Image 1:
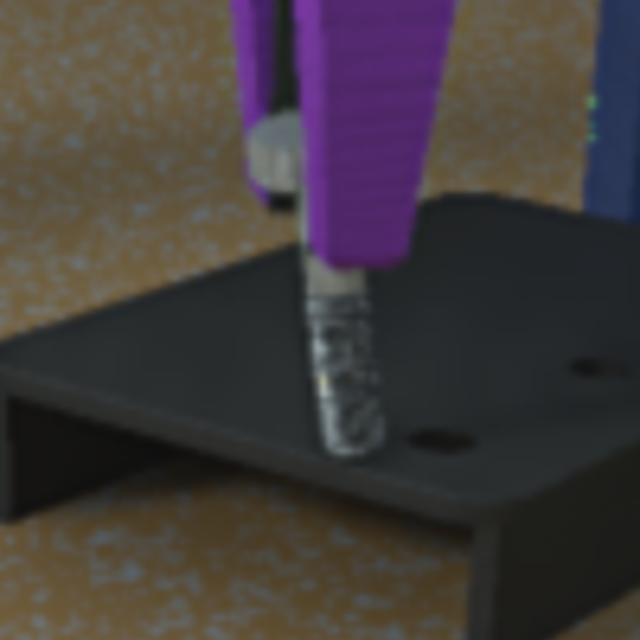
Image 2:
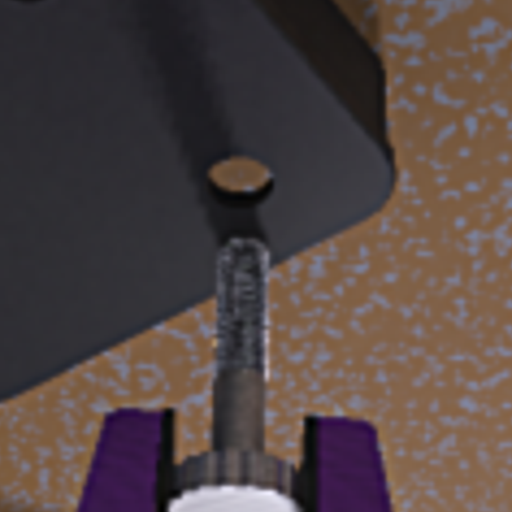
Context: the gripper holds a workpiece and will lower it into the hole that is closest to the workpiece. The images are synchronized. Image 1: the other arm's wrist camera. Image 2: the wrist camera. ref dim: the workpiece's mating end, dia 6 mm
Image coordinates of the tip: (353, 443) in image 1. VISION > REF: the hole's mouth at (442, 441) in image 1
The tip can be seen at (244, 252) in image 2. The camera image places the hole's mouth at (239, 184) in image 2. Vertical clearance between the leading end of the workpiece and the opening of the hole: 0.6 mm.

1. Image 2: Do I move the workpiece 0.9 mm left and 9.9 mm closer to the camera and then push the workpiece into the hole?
Not yet. Tilt the workpiece's tail end 9° closer to the camera, pivoting on its tip. Then make that move, and push it straight in.
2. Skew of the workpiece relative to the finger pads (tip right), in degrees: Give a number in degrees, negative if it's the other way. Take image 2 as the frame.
-1
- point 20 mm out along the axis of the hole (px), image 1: (454, 252)
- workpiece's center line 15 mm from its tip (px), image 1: (338, 304)
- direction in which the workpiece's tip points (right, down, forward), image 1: [0.09, 0.85, 0.52]
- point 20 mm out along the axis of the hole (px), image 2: (232, 322)
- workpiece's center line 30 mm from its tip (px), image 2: (236, 489)
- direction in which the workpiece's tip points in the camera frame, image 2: [0.06, -0.90, 0.42]
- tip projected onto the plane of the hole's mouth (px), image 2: (244, 249)
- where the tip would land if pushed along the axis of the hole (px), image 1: (353, 448)
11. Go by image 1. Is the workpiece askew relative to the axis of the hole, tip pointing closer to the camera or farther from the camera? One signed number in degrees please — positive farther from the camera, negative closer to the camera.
4
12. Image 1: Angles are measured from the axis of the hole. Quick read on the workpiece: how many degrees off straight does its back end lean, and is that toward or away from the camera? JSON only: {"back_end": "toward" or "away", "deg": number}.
{"back_end": "toward", "deg": 4}
